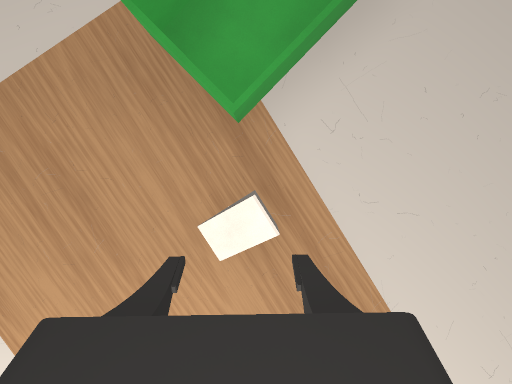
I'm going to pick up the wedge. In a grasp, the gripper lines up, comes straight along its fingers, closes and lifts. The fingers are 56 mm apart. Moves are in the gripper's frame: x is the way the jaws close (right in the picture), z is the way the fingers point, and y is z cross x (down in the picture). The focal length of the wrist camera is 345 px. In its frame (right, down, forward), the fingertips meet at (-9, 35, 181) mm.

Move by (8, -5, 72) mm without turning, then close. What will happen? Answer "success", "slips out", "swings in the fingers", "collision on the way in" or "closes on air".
slips out

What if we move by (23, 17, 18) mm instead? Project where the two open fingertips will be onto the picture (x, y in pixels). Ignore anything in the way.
(232, 262) and (326, 261)

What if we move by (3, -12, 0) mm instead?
(188, 239) and (298, 238)

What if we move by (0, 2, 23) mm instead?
(192, 237) and (287, 236)

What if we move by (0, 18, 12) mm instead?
(192, 271) and (288, 269)

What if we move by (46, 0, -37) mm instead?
(278, 310) and (409, 308)

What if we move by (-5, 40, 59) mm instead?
(198, 254) and (275, 253)

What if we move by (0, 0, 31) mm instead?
(194, 227) and (286, 226)

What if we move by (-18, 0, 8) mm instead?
(155, 250) and (258, 248)
